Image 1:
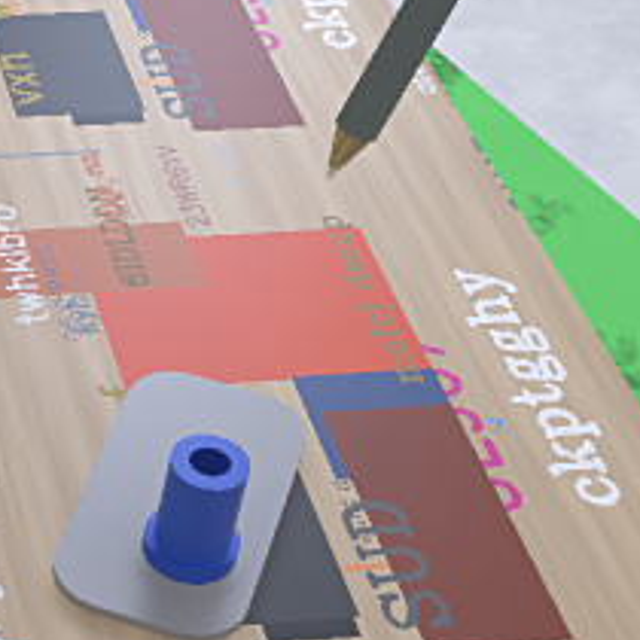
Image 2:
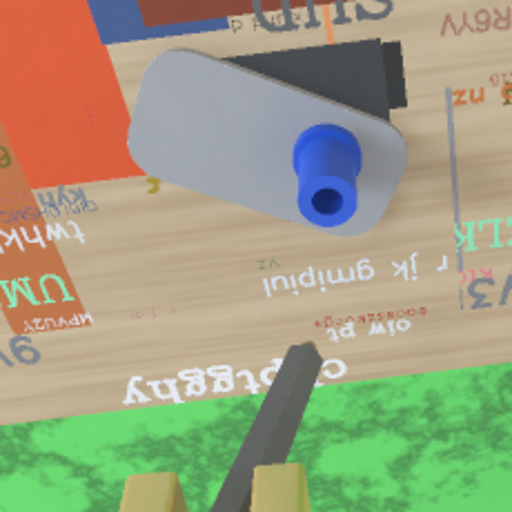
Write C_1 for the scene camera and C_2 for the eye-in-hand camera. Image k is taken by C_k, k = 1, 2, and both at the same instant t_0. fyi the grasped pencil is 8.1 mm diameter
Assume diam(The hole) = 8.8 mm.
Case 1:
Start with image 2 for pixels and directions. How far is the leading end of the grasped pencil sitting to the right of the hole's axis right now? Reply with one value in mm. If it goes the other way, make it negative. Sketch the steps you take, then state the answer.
Leading end at (311,341), hole at (327,201)
Gap along the axis ≈ 70.1 mm
Pushed straight in, it lands at (314,170)
Its miss has a component of 13.5 px to the left
Scale that way ≈ 3.67 px/mm
Offset = 13.5 / 3.67 = 3.7 mm
Answer: -3.7
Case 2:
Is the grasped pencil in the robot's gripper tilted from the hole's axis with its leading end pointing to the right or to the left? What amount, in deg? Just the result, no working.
9° right
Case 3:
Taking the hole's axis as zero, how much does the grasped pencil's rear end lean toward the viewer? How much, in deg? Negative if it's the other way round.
18
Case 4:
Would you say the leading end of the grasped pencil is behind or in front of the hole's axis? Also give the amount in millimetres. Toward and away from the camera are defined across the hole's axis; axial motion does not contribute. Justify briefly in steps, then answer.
Image 2: leading end at (311,341), hole at (327,201)
Image 1: leading end at (327,178), hole at (210,461)
Let g be the gap along the axis, d the offset away from image 2's camera, and s the offset to the right in image 2
s ≈ -3.7 mm
In image 2 it looks 28.4 mm out along the axis: 0.53 g + 0.85 d + 0.01 s = 28.4
In image 1 it looks 55.6 mm out along the axis: 0.73 g - 0.18 d - 0.66 s = 55.6
Solving: g = 70.3 mm, d = -10.4 mm
Answer: 10.4 mm in front
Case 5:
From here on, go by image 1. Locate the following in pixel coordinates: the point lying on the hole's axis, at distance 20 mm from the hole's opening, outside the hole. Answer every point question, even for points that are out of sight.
(227,390)
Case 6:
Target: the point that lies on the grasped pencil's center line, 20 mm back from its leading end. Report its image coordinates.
(382,83)
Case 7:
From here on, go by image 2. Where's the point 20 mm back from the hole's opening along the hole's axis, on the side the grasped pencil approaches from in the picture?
(328,242)
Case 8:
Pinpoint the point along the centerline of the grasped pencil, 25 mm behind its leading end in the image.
(288,396)
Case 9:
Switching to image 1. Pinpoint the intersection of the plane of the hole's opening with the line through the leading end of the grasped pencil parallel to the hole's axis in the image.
(255,451)
